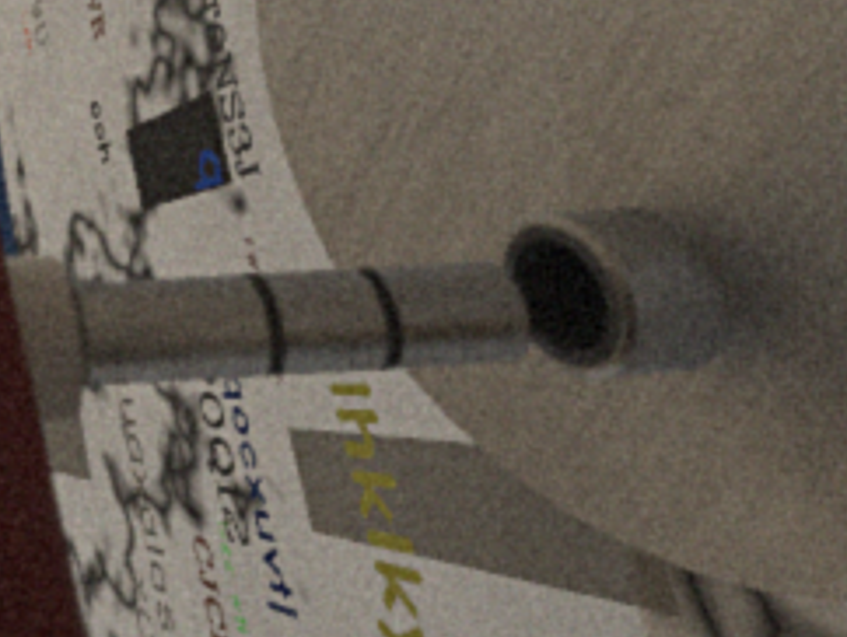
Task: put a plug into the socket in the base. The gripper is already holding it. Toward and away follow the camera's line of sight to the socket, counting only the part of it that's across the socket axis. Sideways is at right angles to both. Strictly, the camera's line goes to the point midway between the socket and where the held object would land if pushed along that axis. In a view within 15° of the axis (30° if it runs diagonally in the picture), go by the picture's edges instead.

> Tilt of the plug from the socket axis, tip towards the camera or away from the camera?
Towards

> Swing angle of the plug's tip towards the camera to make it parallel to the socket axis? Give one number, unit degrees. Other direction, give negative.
-12

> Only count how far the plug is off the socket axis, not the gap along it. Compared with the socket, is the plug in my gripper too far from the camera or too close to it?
It's too far from the camera.

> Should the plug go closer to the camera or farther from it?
Closer

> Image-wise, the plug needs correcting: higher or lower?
Higher

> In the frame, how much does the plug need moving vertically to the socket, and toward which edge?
0.7 mm, toward the top edge

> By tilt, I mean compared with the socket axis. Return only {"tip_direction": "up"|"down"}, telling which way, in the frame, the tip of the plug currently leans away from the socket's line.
{"tip_direction": "down"}

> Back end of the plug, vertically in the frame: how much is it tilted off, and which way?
2°, up
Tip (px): (512, 309)
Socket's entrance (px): (558, 294)
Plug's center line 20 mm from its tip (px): (213, 326)
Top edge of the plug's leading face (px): (501, 274)
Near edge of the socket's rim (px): (602, 290)
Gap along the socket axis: 2.2 mm
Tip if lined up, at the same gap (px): (529, 297)
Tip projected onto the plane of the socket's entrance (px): (540, 307)
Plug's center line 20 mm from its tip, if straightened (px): (242, 335)
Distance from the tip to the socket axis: 1.9 mm
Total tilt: 12°
